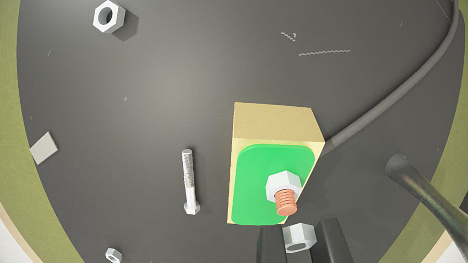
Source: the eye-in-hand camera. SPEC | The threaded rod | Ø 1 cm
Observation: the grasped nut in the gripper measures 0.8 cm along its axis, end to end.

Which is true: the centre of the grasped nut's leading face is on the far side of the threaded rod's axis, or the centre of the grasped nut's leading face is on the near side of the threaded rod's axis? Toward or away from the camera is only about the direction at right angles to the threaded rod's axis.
far side

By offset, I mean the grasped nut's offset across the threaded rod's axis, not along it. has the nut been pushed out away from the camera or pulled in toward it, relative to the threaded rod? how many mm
pushed out away from the camera, 7.0 mm

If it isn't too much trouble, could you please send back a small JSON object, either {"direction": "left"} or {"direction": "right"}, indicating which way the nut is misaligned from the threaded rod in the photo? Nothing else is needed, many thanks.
{"direction": "right"}

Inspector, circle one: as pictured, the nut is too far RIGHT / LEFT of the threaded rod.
Right

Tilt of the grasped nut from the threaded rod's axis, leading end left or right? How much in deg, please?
2° left
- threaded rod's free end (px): (287, 211)
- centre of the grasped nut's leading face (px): (294, 230)
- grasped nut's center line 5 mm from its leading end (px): (296, 240)
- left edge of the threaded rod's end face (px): (277, 213)
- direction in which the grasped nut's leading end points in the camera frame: [-0.02, -0.62, 0.79]
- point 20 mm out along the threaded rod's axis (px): (293, 251)
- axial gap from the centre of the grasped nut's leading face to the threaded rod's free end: 7.9 mm
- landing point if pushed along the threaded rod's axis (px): (292, 216)
